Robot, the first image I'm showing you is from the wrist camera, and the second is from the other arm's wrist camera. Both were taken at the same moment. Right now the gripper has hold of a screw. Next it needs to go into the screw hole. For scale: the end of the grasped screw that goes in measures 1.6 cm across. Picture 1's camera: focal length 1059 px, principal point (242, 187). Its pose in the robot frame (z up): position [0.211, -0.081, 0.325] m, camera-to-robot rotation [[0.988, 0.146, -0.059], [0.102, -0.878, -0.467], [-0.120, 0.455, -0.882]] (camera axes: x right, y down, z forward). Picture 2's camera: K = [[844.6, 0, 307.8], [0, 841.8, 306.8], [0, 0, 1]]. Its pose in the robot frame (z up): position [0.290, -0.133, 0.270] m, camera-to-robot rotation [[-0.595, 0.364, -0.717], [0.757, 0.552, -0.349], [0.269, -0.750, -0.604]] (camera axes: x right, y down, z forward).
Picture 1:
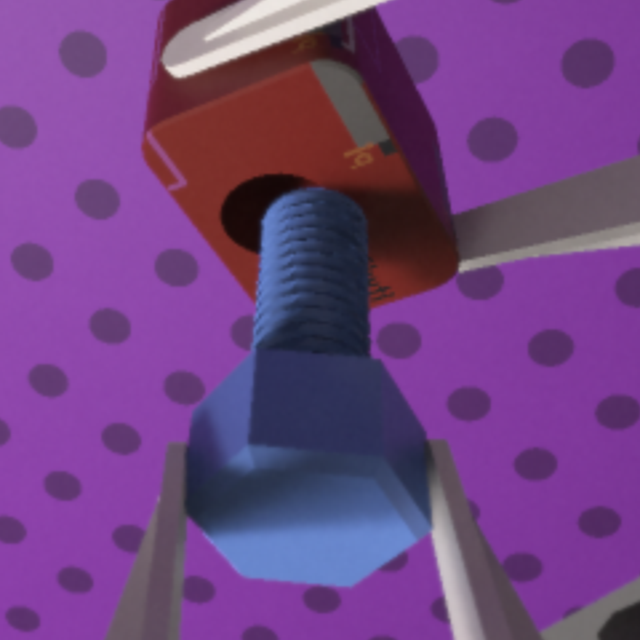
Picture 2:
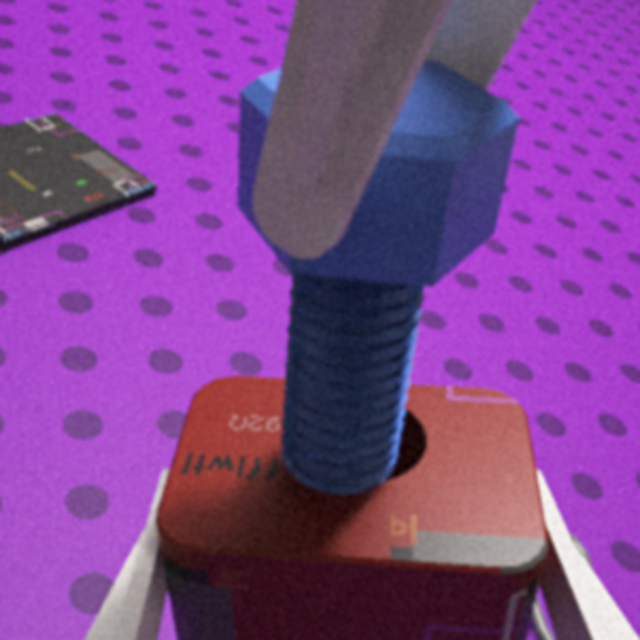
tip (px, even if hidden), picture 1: (315, 225)
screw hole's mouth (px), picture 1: (278, 216)
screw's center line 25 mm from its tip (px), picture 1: (311, 353)
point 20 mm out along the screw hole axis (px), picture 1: (279, 321)
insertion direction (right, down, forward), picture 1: [0.02, -0.68, 0.73]
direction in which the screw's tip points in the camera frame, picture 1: [0.07, -0.64, 0.77]
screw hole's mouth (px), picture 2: (364, 437)
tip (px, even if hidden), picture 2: (337, 454)
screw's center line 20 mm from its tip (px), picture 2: (351, 335)
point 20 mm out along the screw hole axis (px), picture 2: (368, 322)
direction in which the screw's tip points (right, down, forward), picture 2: [-0.07, 0.82, 0.56]
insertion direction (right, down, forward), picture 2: [0.02, 0.82, 0.58]
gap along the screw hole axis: 0.7 mm
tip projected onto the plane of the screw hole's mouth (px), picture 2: (337, 458)
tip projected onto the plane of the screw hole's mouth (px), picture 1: (315, 222)

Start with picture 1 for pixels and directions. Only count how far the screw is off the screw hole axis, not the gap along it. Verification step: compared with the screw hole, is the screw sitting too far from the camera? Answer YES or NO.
YES

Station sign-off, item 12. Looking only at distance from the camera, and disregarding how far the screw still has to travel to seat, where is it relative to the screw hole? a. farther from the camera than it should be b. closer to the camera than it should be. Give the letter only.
a

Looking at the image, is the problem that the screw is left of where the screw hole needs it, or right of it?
It's right of it.

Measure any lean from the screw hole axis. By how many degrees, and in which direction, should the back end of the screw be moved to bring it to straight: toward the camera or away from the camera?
4°, away from the camera

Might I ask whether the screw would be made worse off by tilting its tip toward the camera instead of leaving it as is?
No

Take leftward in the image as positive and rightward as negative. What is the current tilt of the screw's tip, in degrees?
-3°
